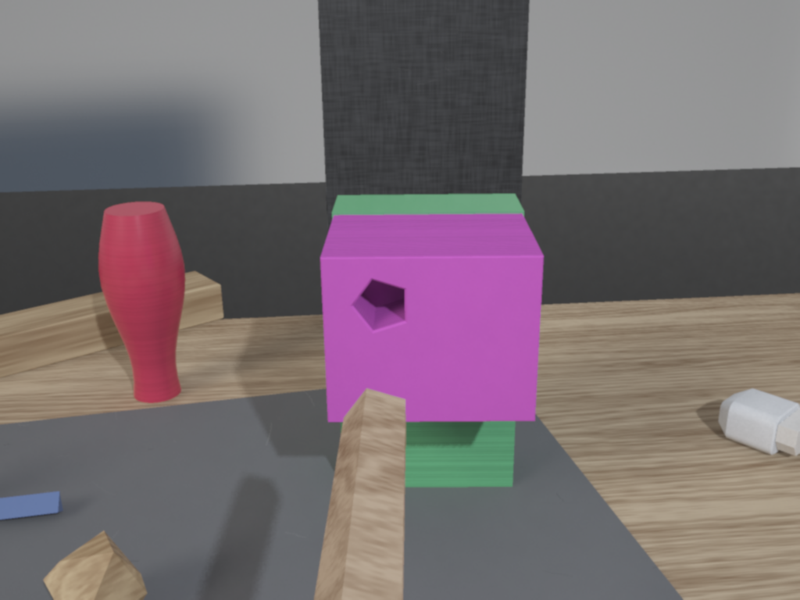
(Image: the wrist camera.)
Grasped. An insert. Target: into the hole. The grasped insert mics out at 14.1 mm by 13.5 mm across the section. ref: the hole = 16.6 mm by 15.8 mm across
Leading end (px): (377, 417)
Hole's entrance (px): (381, 306)
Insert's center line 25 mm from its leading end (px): (372, 480)
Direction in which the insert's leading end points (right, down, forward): [0.01, -0.34, 0.94]
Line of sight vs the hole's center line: 21.1 degrees
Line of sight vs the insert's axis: 28.3 degrees
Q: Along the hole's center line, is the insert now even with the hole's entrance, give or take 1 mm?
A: No
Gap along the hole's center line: 75 mm
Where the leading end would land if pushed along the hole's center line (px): (386, 296)
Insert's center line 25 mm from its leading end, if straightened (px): (373, 481)
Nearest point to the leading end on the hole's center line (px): (371, 429)
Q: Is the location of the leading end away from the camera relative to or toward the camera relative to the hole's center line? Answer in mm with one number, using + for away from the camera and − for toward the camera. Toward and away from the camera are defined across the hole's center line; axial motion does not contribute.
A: -3
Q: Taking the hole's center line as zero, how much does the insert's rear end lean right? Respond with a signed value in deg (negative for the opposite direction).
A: -0.4
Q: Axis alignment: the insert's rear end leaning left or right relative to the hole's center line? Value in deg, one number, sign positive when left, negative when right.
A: +0.4
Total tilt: 0.6 degrees
